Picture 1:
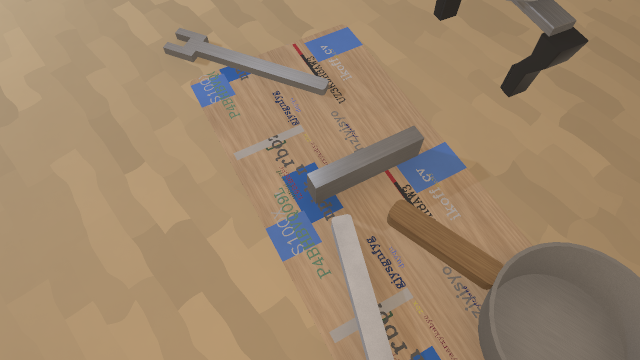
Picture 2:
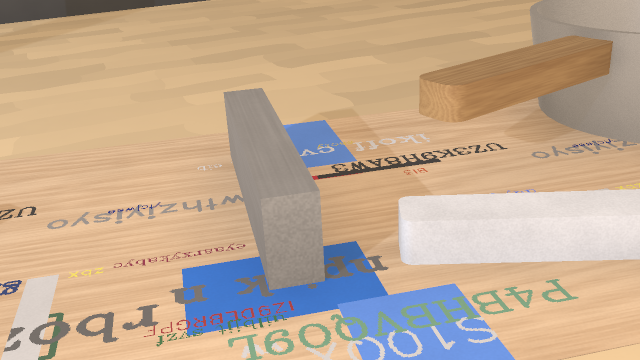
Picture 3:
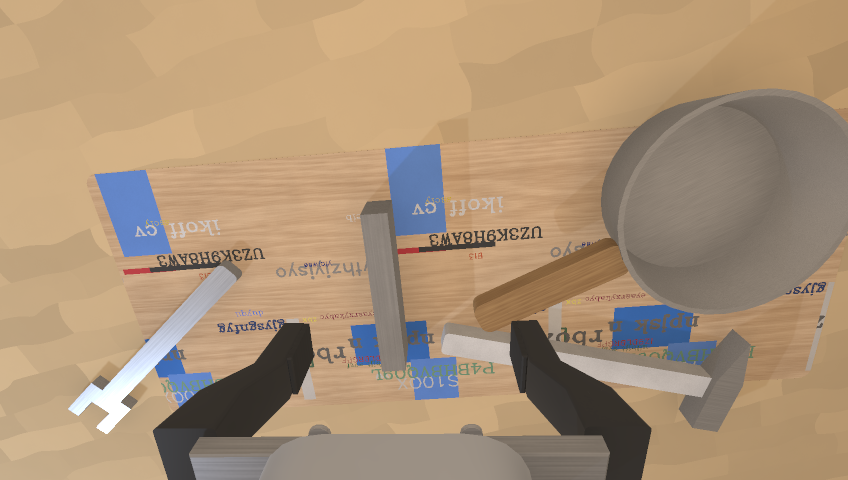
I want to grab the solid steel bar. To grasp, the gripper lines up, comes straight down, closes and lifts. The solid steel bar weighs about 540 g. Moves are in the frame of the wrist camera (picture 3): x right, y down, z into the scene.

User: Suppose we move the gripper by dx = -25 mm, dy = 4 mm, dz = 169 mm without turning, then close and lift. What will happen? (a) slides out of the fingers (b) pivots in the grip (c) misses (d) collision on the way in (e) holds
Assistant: e

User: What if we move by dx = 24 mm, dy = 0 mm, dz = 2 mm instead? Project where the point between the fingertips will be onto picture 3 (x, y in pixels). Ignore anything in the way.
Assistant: [475, 337]

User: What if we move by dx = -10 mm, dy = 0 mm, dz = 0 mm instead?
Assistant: [381, 338]

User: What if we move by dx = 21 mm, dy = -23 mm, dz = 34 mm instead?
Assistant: [460, 269]

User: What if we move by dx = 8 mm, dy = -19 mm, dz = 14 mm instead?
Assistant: [433, 283]

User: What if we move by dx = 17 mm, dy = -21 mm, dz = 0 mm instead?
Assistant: [457, 279]

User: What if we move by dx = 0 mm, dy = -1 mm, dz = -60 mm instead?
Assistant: [401, 394]

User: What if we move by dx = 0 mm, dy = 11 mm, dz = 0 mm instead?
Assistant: [410, 369]

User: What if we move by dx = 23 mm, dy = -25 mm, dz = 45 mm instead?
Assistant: [463, 261]
